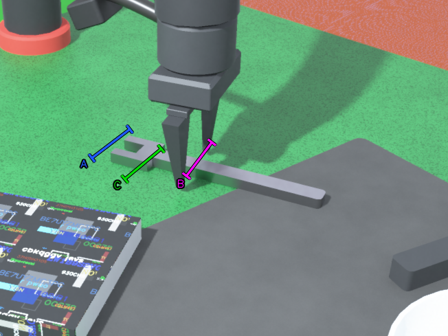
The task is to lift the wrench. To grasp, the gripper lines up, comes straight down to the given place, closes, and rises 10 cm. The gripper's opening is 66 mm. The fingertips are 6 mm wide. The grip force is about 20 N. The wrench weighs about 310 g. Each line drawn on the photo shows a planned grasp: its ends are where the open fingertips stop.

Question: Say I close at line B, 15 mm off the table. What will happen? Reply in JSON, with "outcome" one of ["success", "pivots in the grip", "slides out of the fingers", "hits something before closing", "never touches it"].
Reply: {"outcome": "never touches it"}
